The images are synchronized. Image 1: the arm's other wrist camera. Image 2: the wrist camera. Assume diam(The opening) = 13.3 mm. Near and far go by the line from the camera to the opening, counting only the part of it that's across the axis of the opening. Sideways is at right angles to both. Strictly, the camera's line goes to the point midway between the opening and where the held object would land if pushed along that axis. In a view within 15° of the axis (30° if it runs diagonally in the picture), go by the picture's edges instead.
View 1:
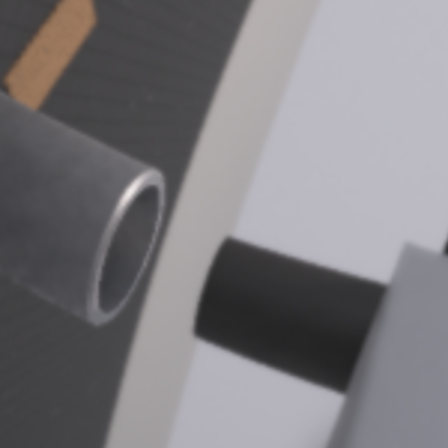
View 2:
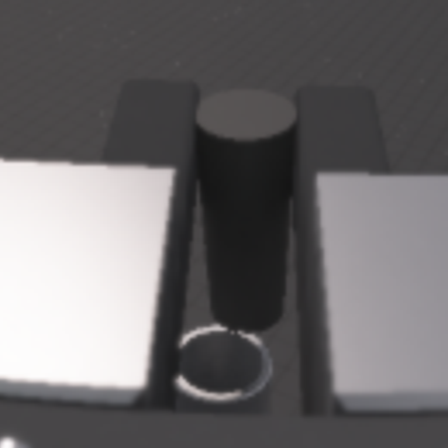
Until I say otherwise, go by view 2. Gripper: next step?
Shift the held stopper 4.0 mm left and 4.0 mm to the near side. Then guide it straight in.
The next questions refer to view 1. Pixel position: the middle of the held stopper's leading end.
[212, 287]
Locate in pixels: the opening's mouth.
[130, 249]
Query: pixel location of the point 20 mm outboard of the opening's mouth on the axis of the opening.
[328, 333]
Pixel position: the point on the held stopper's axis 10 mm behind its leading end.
[307, 321]
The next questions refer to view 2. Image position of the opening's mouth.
[219, 361]
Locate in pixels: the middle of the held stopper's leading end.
[247, 308]
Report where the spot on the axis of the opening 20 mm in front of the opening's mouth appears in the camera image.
[220, 263]
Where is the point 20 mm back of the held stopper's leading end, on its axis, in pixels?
[246, 200]
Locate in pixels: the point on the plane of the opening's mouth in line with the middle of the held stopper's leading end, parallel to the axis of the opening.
[246, 343]
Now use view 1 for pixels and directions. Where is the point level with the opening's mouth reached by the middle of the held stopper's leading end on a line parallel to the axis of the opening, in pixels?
[143, 256]
